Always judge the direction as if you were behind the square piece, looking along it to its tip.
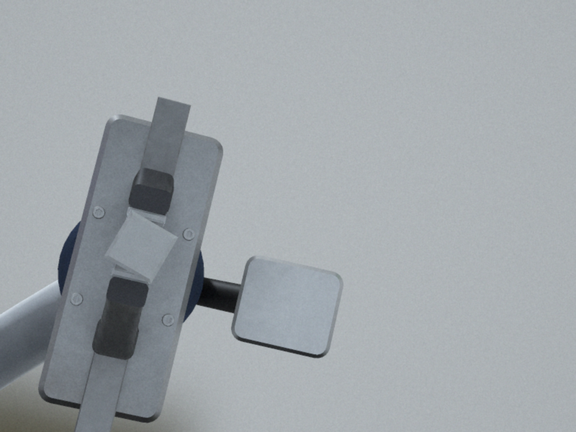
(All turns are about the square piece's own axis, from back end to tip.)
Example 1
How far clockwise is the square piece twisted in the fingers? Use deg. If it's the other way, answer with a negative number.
-17
